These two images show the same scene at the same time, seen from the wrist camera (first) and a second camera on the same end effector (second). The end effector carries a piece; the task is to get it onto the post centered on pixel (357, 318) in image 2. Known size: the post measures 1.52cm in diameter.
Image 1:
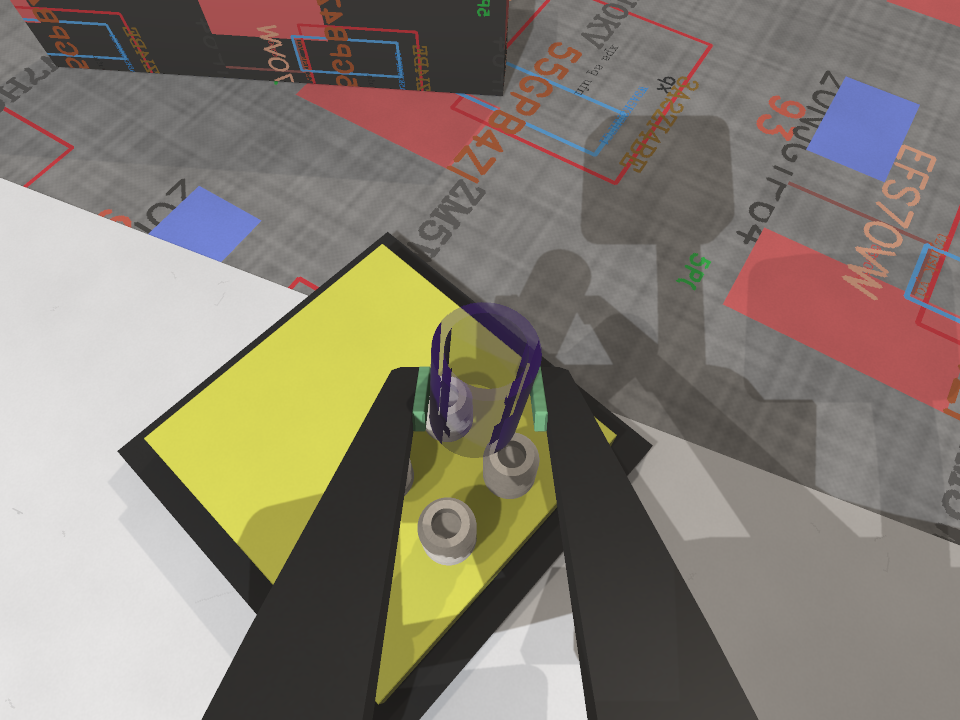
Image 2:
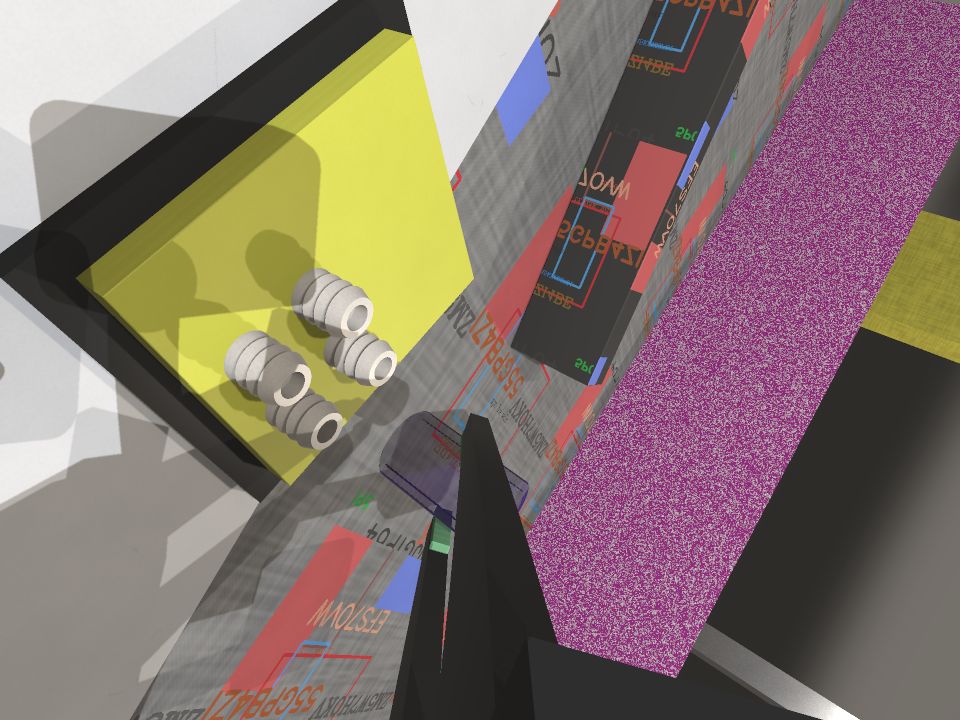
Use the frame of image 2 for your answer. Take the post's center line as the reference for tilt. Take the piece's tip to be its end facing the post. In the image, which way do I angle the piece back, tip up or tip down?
Tip down

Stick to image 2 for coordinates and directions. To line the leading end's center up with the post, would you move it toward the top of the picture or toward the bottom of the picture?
up

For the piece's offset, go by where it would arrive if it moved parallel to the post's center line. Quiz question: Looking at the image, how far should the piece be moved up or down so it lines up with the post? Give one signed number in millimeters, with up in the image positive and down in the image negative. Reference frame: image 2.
+22 mm

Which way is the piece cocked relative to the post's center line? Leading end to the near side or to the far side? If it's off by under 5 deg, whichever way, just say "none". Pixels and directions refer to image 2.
none

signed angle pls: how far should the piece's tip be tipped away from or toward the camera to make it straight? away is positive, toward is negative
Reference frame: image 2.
+2°

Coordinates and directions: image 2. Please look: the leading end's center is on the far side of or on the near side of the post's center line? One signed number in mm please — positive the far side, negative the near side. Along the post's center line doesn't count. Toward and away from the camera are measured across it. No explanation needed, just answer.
+12

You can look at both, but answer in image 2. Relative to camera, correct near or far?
Near
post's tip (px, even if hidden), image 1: (378, 458)
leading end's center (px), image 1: (473, 415)
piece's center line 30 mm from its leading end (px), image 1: (485, 356)
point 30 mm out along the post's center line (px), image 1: (359, 417)
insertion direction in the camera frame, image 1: [0.00, 0.44, 0.90]
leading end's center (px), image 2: (406, 443)
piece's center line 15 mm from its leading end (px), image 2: (448, 475)
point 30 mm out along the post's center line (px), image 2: (443, 365)
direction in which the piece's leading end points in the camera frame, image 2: [-0.77, -0.49, 0.41]
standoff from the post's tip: 26 mm
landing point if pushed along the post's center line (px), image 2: (338, 400)
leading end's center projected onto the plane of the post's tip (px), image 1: (474, 450)
